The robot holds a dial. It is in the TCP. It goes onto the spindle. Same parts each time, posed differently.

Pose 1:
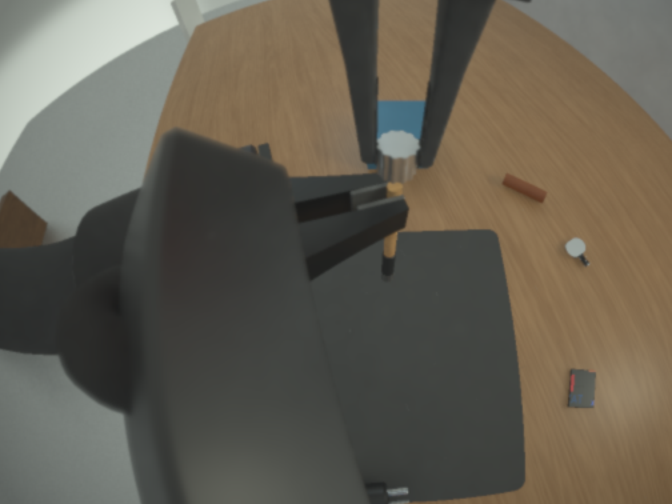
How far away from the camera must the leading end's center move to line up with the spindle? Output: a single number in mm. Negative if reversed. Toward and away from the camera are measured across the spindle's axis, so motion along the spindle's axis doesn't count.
0.0

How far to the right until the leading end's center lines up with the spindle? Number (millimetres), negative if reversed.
0.0

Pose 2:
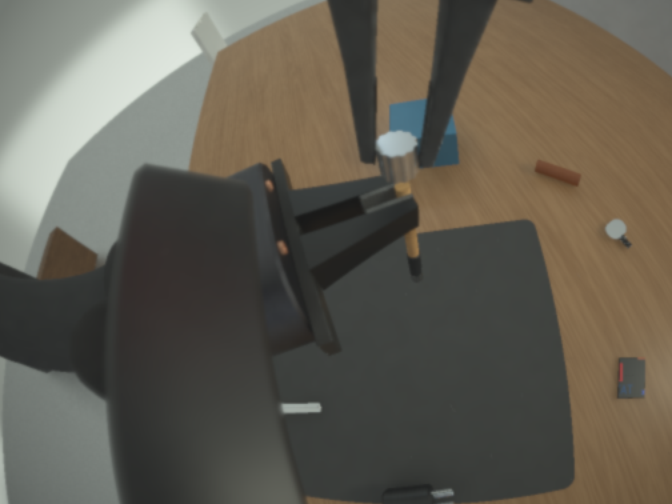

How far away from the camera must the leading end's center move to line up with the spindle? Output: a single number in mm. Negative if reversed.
+0.1

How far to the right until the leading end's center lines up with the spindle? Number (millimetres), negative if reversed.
-0.1

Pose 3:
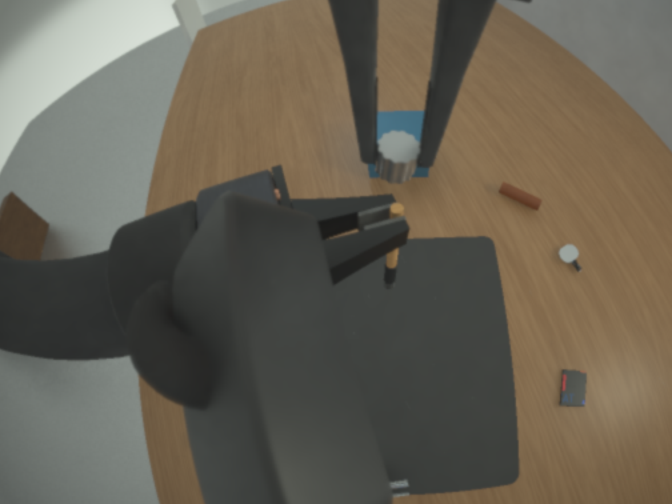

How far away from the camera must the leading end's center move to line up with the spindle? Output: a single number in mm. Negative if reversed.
+2.4

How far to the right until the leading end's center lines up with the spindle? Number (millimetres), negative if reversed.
+2.6

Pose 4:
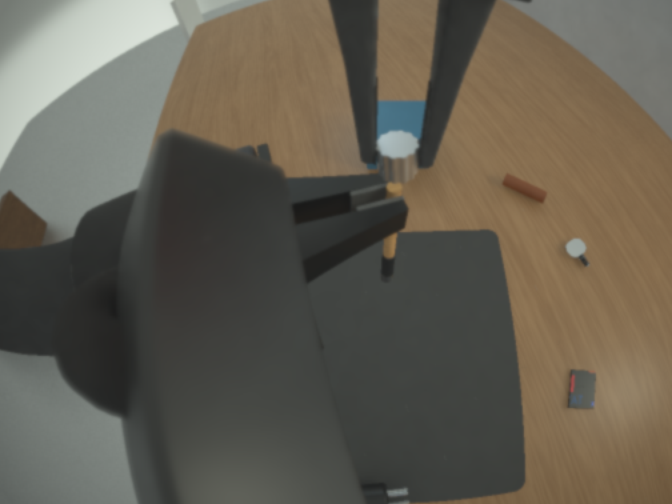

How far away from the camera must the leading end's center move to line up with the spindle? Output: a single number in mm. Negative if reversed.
-0.7

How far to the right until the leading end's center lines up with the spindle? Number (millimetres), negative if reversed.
-0.9

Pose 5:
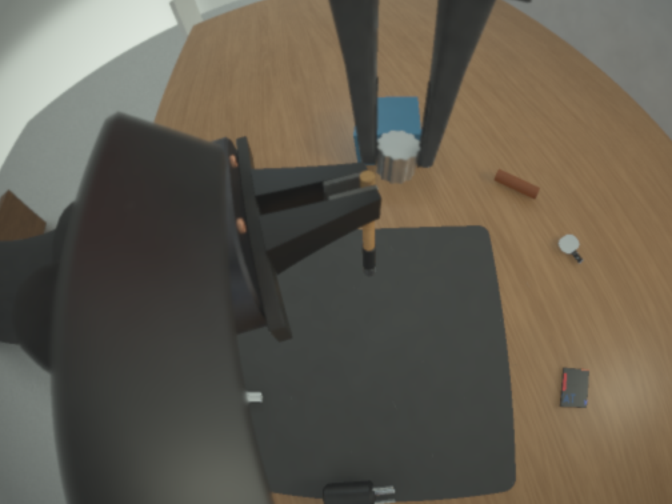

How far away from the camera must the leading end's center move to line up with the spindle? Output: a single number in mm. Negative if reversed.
+1.6

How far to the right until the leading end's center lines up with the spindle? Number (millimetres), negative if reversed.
-11.3

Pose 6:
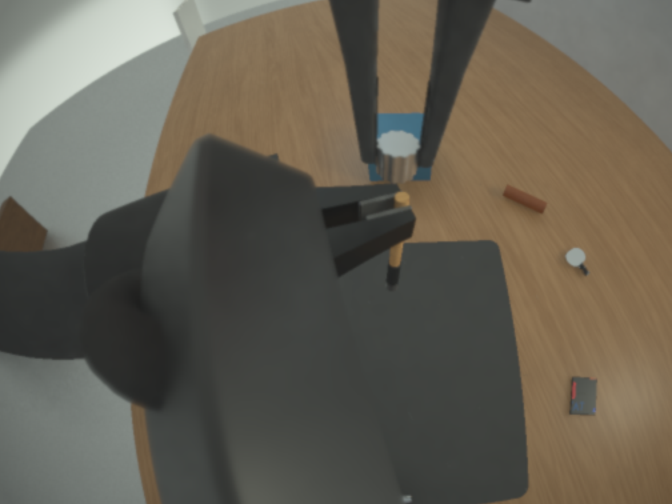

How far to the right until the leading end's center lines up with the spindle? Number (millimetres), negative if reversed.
+3.6

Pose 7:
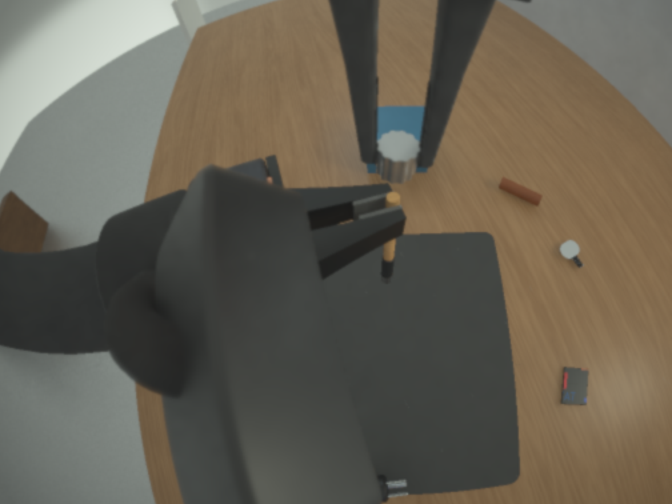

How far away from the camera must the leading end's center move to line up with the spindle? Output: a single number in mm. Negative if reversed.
+3.7

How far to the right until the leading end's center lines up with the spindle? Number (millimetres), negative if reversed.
0.0

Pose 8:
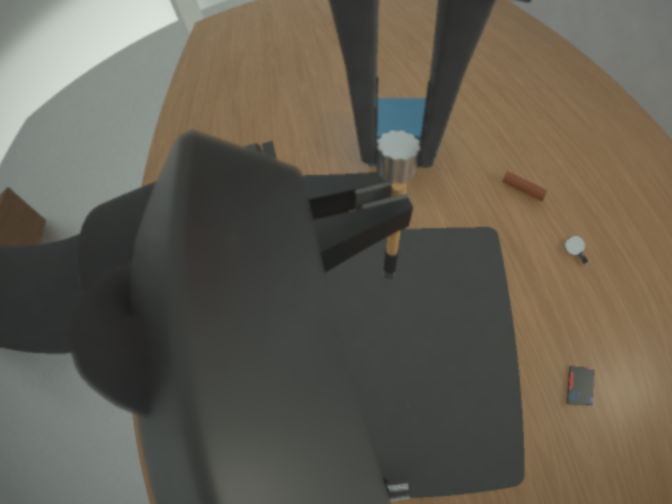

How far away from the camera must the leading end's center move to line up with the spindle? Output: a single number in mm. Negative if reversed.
+1.1

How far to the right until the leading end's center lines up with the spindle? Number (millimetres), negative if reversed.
+2.1
